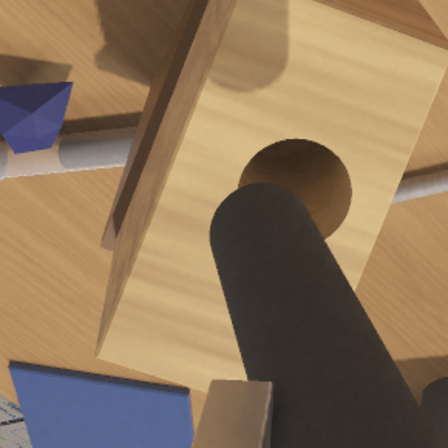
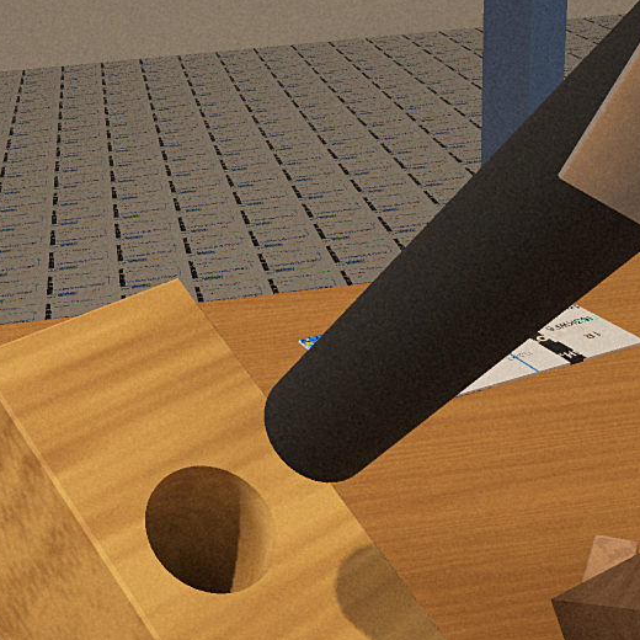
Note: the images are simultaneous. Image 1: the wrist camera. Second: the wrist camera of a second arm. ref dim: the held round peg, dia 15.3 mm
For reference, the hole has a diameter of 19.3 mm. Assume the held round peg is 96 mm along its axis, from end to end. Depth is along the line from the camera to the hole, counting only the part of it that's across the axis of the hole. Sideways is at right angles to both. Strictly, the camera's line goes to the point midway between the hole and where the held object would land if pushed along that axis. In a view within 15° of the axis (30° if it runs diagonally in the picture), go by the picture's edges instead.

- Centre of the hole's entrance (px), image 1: (294, 194)
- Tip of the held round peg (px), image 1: (260, 233)
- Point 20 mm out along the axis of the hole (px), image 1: (303, 242)
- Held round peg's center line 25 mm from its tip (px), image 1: (285, 292)
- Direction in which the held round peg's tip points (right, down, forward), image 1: [-0.18, -0.05, 0.98]
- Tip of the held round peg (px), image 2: (319, 425)
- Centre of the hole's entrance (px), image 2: (212, 527)
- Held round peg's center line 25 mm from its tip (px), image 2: (416, 336)
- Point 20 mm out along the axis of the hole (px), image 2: (263, 457)
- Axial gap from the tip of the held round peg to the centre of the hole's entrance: 24 mm
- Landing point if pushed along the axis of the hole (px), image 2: (253, 509)
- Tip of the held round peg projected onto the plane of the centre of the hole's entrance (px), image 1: (255, 176)

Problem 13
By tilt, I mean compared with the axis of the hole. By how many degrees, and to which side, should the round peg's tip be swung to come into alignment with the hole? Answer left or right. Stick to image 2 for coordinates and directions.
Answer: 5.4 degrees, right

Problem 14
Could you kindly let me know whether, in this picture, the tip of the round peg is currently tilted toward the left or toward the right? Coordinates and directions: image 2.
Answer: The tip is tilted toward the left.

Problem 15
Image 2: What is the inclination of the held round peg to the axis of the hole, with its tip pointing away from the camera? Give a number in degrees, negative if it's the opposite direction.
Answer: 5.0

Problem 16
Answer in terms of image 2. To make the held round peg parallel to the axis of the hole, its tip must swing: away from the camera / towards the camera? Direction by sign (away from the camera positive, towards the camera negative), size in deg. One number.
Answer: -5.0

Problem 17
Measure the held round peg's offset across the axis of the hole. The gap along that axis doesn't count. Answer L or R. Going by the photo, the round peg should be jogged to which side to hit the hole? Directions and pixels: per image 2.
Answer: L

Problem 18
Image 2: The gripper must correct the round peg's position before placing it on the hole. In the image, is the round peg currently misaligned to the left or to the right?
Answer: To the right

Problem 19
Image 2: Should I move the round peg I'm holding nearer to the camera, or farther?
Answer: I should move it nearer.

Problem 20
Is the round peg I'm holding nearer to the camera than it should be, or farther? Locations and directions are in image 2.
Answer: It's farther than it should be.
